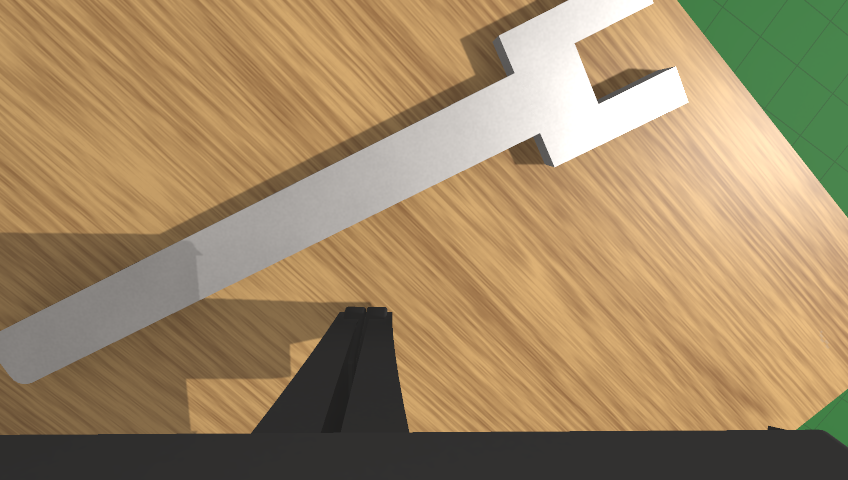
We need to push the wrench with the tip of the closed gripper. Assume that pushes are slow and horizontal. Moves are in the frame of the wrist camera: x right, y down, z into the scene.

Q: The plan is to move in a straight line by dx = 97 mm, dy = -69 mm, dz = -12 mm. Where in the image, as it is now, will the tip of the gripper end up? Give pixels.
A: (751, 49)

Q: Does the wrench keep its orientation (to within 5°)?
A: Yes
